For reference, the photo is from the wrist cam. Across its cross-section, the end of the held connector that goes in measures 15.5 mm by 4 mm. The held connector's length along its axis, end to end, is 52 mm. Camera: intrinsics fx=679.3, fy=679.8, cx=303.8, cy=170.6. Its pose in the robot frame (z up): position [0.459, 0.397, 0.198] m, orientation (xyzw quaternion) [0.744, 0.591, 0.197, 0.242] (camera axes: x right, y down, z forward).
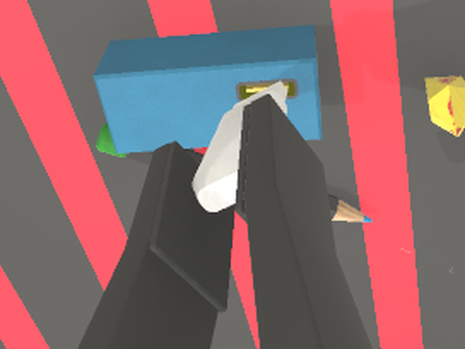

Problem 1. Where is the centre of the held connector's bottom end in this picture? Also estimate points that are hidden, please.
[260, 98]

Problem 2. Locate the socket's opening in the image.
[267, 90]

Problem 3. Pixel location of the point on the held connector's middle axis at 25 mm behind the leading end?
[246, 137]

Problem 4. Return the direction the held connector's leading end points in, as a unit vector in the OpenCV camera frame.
[0.08, -0.47, 0.88]

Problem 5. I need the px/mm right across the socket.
3.4

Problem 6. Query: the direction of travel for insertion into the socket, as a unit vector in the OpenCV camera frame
[-0.01, -0.59, 0.80]

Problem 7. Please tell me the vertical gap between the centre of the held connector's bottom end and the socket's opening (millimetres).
12

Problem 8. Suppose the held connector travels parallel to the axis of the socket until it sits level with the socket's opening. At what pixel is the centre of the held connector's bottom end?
[262, 77]

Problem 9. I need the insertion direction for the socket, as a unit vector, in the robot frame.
[0.00, 0.00, -1.00]

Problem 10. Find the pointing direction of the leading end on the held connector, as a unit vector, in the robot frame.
[0.16, 0.05, -0.98]

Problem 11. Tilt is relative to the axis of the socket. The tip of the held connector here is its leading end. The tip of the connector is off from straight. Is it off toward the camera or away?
away

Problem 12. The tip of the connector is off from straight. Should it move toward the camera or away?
toward

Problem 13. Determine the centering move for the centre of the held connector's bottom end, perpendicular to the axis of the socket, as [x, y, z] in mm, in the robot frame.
[4.4, 0.2, 0.0]

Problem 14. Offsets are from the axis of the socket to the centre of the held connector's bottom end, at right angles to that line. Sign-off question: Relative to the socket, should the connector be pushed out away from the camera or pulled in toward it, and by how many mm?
Out away from the camera, 4 mm

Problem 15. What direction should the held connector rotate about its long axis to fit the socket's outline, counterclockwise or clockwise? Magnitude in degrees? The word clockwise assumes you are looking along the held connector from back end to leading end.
26° clockwise

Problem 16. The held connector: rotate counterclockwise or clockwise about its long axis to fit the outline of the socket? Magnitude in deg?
26° clockwise

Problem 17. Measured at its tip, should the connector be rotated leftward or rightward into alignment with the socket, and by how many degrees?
Leftward, 6°

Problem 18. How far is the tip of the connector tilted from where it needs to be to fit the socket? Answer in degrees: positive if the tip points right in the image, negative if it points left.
+6°

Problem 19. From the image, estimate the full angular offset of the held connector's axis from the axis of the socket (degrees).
10
